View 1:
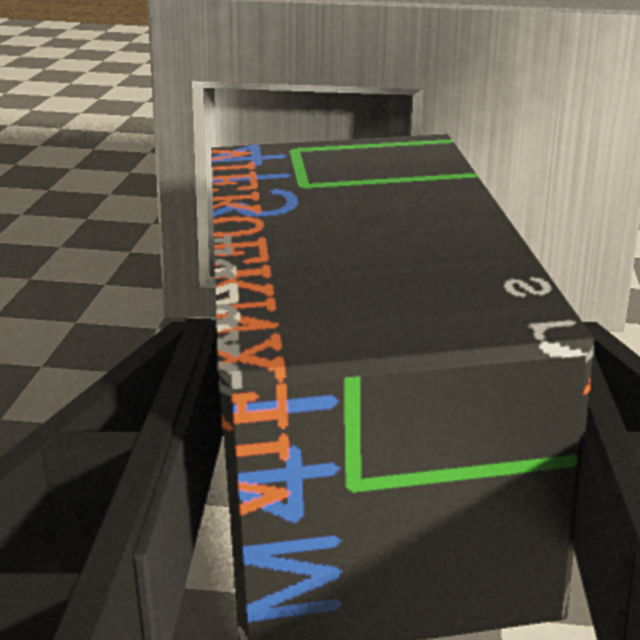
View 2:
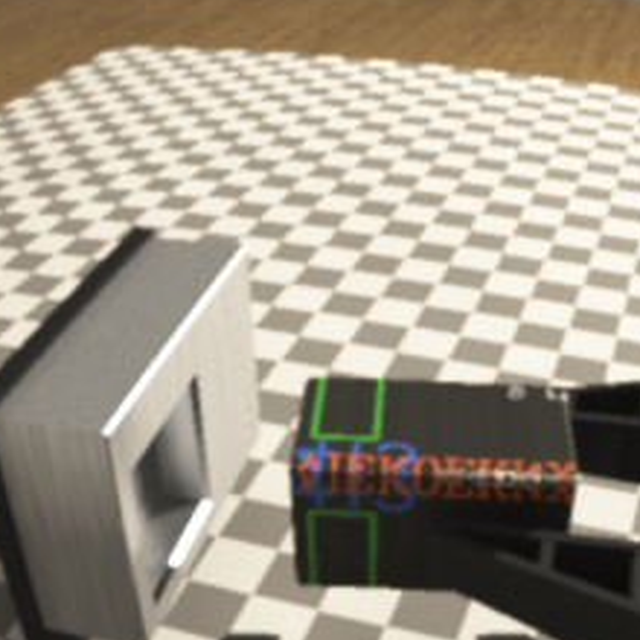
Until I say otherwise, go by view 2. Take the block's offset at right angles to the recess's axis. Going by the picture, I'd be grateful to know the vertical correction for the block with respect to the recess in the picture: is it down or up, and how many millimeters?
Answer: Down, 5.3 mm

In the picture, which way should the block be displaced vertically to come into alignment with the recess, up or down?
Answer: Down

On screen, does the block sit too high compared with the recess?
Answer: Yes

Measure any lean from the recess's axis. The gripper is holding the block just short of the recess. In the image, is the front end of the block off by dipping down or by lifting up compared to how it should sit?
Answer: down

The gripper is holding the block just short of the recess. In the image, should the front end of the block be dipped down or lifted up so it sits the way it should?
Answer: up

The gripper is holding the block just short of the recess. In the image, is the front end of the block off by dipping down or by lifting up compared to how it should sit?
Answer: down

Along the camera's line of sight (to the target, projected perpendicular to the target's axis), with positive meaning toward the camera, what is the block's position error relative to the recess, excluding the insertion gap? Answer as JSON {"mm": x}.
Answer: {"mm": -2.2}

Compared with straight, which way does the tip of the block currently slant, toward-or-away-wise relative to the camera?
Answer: Toward the camera

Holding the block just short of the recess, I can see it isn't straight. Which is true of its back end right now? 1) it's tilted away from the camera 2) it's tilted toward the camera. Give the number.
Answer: 1
